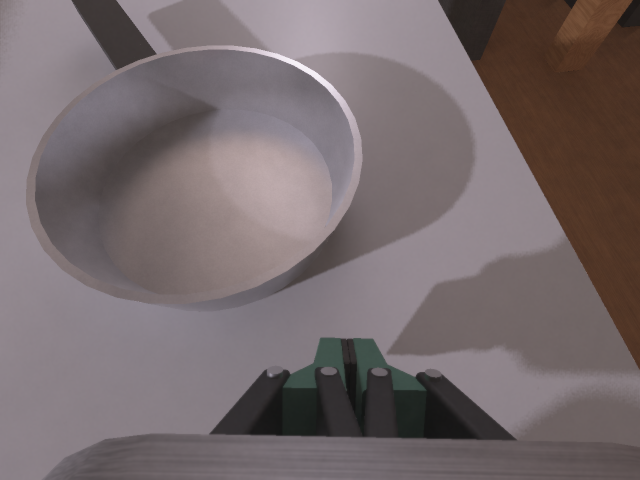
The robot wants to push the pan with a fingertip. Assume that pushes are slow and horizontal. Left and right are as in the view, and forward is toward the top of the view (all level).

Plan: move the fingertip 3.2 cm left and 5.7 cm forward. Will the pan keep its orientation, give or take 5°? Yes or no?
Yes

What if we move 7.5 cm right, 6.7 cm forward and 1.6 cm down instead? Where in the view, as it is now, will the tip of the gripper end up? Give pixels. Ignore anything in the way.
(491, 230)
